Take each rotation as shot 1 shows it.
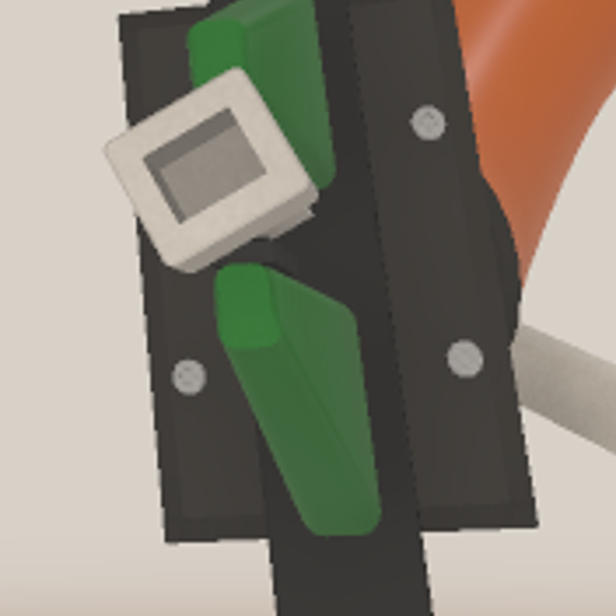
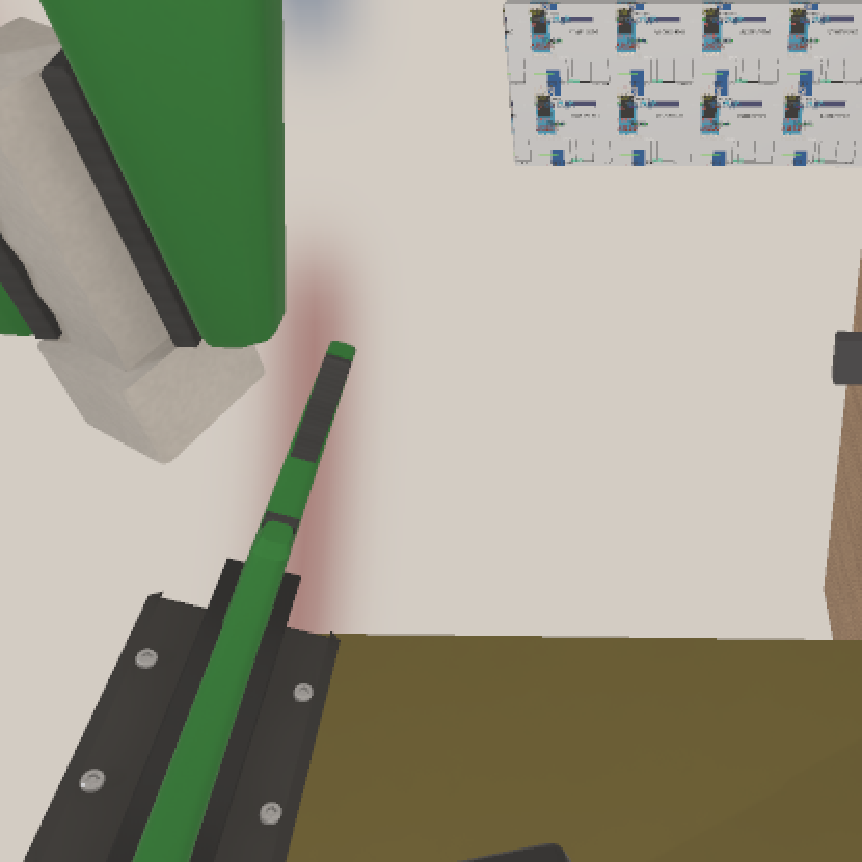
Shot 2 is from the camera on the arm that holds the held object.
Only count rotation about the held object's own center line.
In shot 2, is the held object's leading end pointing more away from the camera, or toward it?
away
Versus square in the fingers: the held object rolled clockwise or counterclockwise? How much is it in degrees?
25 degrees counterclockwise
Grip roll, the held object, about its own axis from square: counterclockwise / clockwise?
counterclockwise
